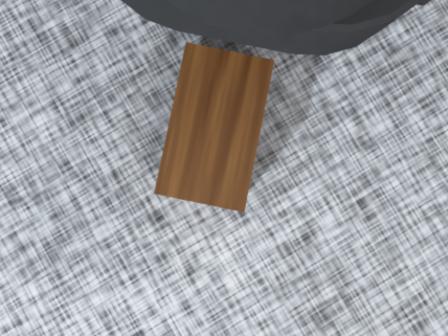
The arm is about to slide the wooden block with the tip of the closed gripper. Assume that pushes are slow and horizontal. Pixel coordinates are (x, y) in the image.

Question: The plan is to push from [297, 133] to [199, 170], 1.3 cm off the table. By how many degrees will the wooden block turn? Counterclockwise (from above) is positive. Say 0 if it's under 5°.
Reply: -26
